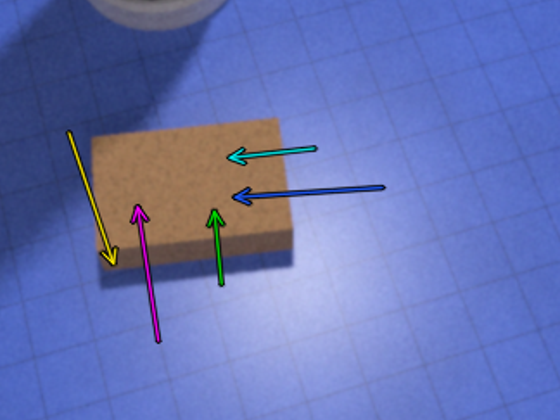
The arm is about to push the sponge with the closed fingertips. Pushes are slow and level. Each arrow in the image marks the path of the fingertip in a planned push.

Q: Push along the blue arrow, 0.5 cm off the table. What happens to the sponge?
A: It slides along with almost no turn.
